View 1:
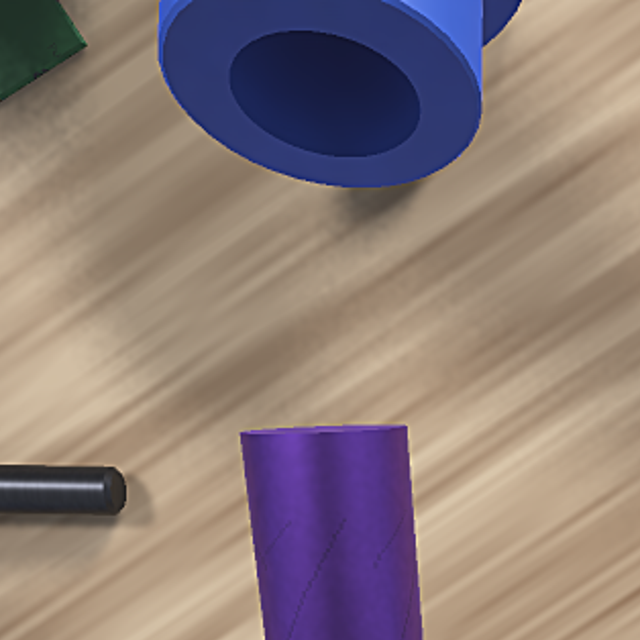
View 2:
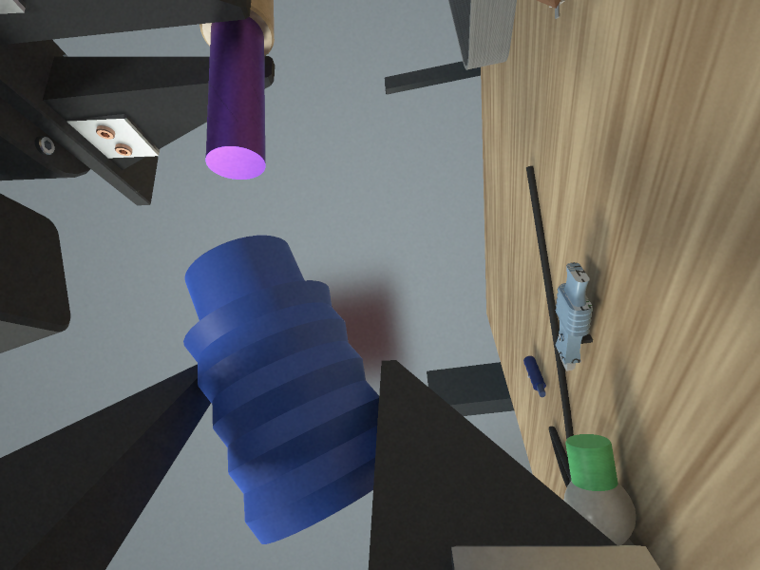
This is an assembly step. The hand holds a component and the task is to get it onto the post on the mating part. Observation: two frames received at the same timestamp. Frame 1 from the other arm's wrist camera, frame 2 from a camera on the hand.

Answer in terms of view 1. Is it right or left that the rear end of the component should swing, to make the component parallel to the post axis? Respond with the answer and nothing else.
Left

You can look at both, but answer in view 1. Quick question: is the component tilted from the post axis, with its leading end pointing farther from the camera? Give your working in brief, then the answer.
If it were straight, the component would be seen about 106° from end-on
It's seen about 125° from end-on
Its rear end leans 125 - 106 = 19° farther from the camera, so its leading end points closer to the camera
=> No

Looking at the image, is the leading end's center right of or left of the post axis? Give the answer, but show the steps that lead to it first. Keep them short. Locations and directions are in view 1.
Leading end at [327, 100], post at [325, 428]
Gap along the axis ≈ 22.1 mm
Pushed straight on, it lands at [356, 428]
Its miss has a component of 31.6 px right
Scale that way ≈ 13.72 px/mm
Offset = 31.6 / 13.72 = 2.3 mm
=> Right

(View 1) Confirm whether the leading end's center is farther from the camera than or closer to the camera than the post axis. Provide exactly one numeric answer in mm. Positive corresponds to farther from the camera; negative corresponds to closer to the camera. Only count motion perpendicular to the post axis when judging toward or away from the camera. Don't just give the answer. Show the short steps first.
View 1: leading end at [327, 100], post at [325, 428]
View 2: leading end at [239, 264], post at [236, 164]
Let g be the gap along the axis, d the offset away from view 1's camera, and s the offset to the right in view 1
s ≈ 2.3 mm
In view 1 it looks 22.1 mm out along the axis: 1.0 g + 0.04 d = 22.1
In view 2 it looks 0.9 mm across the axis (right is positive): 0.8 d + 0.6 s = 0.9
Solving: g = 22.1 mm, d = -0.6 mm
=> -0.6
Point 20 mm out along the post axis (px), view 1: [296, 135]
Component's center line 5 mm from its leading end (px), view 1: [329, 33]
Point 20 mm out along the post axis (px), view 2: [235, 250]
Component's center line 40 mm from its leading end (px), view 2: [317, 454]
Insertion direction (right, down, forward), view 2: [-0.09, -0.95, 0.30]
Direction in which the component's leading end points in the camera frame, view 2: [-0.44, -0.86, 0.27]
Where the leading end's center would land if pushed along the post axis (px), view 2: [240, 170]
